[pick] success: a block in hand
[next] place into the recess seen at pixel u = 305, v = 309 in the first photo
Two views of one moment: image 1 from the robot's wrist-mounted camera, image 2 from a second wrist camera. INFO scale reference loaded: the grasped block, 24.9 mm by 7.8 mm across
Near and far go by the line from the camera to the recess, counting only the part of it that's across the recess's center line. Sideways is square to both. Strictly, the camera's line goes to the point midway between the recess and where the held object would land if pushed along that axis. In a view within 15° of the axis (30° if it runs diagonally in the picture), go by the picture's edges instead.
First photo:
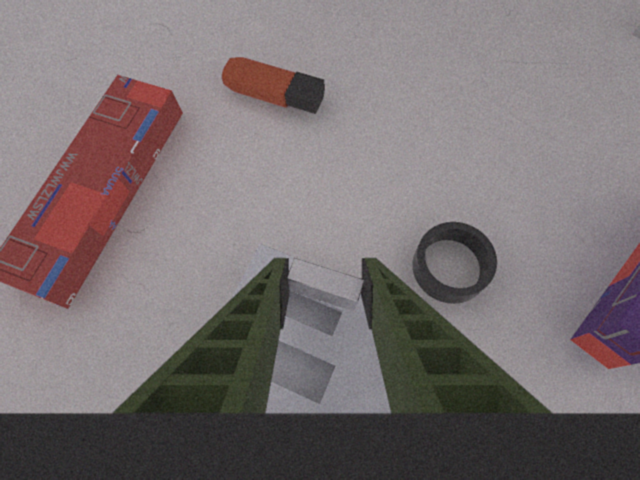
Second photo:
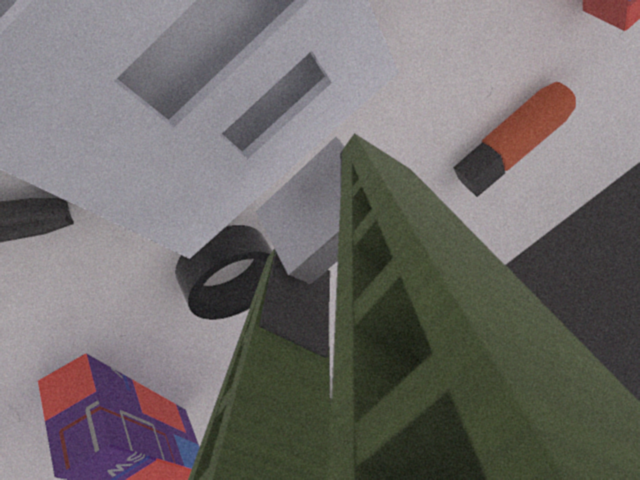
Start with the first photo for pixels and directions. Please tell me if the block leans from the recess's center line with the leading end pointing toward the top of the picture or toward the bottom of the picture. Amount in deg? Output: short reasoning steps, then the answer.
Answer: Leading end at (324, 291)
20 mm back along its center line: (325, 279)
If it were straight, that would be at (323, 275)
The difference has a component of 4.2 px toward the bottom of the picture
At about 2.88 px/mm, that's 4.2 / 2.88 = 1.5 mm
Its rear end leans asin(1.5 / 20) = 4° that way, so its leading end points toward the top of the picture
So: up, 4 degrees
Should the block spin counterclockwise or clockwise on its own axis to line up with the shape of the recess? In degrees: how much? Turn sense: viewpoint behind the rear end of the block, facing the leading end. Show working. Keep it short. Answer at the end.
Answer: Across its leading end, its midline runs from (293, 281) to (356, 301)
Matched to the recess, that would run from (294, 278) to (355, 304)
So it's rolled about 6° counterclockwise
So: clockwise, 6 degrees
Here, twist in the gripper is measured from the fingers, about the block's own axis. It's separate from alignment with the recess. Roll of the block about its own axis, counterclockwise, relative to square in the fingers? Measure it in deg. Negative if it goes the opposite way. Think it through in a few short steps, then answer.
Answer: Across its leading end, its midline runs from (293, 281) to (356, 301)
Square in the fingers, that would run from (291, 291) to (358, 291)
So it's rolled about 18° clockwise
So: -18
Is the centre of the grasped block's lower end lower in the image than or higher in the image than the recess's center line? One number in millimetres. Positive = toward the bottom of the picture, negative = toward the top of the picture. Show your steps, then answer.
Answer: Leading end at (324, 291), recess at (305, 309)
Gap along the axis ≈ 17.5 mm
Pushed straight in, it lands at (325, 302)
Its miss has a component of 6.8 px toward the top of the picture
Scale that way ≈ 2.39 px/mm
Offset = 6.8 / 2.39 = 2.8 mm
So: -2.8
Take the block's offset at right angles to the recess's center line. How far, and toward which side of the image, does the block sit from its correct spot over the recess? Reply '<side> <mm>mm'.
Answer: right 8.1mm
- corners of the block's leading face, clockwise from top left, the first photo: (296, 271), (359, 291), (353, 311), (290, 291)
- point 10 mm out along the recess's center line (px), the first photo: (304, 303)
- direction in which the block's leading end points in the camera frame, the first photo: [0.00, 0.31, 0.95]
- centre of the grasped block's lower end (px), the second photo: (303, 181)
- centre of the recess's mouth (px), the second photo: (277, 108)
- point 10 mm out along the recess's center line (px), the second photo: (297, 131)
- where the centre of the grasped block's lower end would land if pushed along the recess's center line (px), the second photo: (271, 139)
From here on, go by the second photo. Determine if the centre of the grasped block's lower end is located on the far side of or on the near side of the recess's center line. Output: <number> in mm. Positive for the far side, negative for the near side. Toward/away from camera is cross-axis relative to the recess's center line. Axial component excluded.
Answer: 6.1
